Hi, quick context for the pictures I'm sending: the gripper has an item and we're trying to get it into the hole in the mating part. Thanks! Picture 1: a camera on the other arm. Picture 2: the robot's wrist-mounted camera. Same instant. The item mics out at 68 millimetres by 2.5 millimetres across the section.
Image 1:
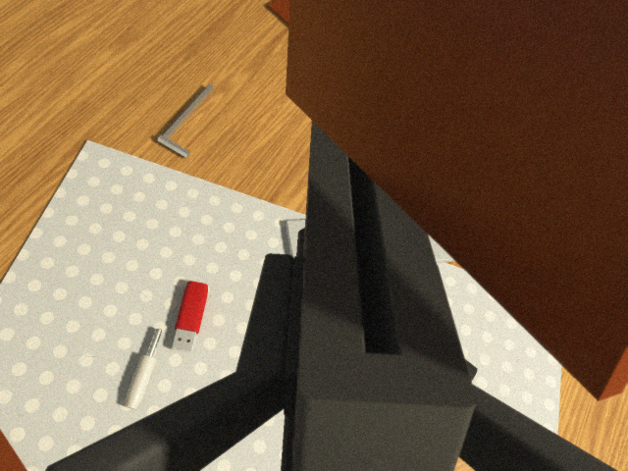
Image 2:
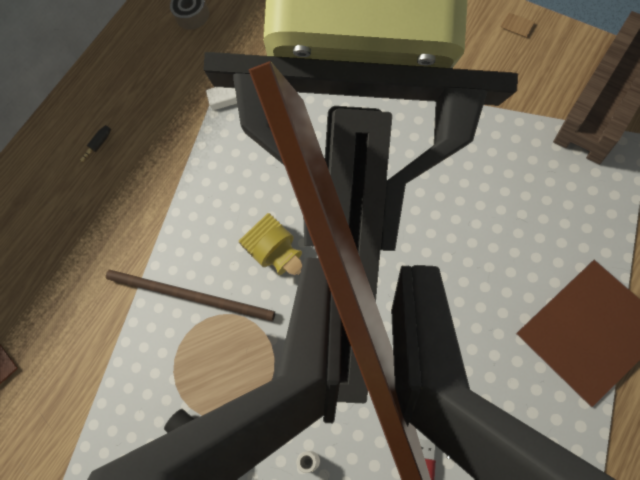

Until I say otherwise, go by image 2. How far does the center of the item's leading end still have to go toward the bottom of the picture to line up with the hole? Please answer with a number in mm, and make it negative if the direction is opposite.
9.9
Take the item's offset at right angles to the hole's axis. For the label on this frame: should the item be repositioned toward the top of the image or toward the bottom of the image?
Bottom
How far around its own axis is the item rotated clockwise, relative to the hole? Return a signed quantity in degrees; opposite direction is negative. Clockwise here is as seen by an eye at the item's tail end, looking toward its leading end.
-24
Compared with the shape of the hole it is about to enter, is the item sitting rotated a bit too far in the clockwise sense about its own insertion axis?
No
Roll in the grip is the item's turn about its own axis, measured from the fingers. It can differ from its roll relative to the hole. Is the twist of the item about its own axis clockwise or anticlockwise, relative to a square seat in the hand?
Anticlockwise
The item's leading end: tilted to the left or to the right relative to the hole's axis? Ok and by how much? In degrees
Right, 1°
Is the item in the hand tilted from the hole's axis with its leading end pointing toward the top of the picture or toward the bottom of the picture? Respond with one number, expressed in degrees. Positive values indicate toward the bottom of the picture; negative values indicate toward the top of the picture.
1
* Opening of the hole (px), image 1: (361, 178)
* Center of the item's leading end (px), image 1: (391, 189)
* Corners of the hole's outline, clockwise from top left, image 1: (343, 97), (359, 98), (400, 353), (365, 351)
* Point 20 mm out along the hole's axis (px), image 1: (378, 30)
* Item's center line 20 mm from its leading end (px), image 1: (420, 18)
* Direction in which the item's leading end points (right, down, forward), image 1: [-0.08, 0.83, 0.55]
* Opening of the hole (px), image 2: (351, 264)
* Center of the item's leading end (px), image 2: (344, 230)
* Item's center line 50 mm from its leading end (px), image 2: (353, 281)
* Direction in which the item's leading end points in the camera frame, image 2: [0.01, -0.19, 0.98]
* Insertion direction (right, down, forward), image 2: [0.00, -0.21, 0.98]
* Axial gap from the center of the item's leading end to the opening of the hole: 3.5 mm
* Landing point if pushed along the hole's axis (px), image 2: (344, 227)
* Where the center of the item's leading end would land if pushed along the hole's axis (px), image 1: (387, 214)
